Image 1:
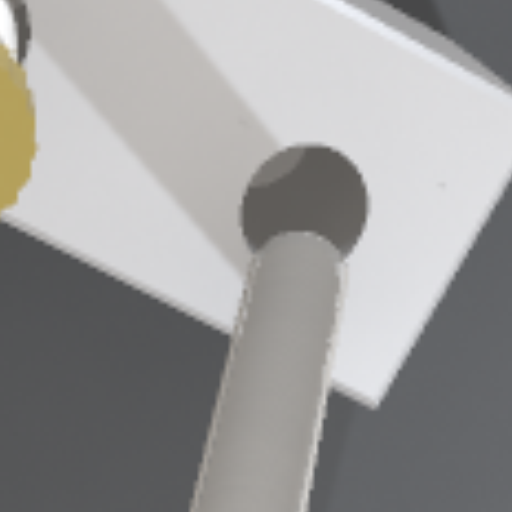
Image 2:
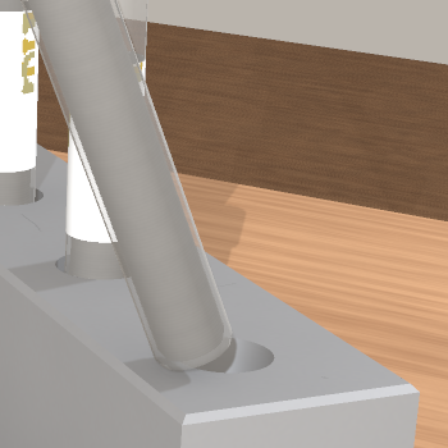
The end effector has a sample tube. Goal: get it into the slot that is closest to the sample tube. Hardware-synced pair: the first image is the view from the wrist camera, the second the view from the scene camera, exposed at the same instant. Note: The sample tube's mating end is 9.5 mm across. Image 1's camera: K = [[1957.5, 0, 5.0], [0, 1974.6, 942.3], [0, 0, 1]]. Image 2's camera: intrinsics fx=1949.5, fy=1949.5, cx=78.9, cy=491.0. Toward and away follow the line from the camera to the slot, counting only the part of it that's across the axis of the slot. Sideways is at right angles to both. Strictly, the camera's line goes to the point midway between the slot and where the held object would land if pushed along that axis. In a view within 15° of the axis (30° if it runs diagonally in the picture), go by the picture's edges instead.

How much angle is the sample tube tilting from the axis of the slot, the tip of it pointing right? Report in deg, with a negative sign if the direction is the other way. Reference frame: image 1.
20

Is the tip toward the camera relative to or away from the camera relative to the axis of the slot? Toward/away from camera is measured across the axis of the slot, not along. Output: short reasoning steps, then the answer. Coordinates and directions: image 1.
Image 1: tip at (299, 272), slot at (304, 211)
Image 2: tip at (195, 350), slot at (223, 354)
Let g be the gap along the axis, d the offset away from image 1's camera, and s the offset to the right in image 1
s ≈ -3.0 mm
In image 1 it looks 4.3 mm out along the axis: 0.25 g + 0.97 d + 0.03 s = 4.3
In image 2 it looks 0.3 mm out along the axis: 0.94 g - 0.35 d - 0.02 s = 0.3
Solving: g = 1.8 mm, d = 4.1 mm
So: Away

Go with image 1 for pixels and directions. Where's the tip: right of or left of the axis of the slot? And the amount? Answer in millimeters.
Left, 3.0 mm

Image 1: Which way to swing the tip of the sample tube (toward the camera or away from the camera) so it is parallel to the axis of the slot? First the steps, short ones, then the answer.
Tip at (299, 272)
30 mm back along its center line: (257, 466)
If it were straight, that would be at (345, 363)
The difference has a component of 51.0 px away from the camera
At about 11.45 px/mm, that's 51.0 / 11.45 = 4.5 mm
Its back end leans asin(4.5 / 30) = 9° that way, so its tip points toward the camera
So: Away

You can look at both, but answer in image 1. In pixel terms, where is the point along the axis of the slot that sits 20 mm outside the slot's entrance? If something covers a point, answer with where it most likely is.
(334, 263)

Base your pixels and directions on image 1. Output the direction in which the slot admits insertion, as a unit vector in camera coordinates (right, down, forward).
[0.00, -0.53, 0.84]

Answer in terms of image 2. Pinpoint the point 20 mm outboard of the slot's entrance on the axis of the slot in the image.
(234, 189)

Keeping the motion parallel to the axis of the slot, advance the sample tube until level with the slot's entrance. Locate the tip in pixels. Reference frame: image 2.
(194, 364)

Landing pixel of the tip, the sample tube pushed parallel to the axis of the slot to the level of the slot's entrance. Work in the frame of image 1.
(296, 267)
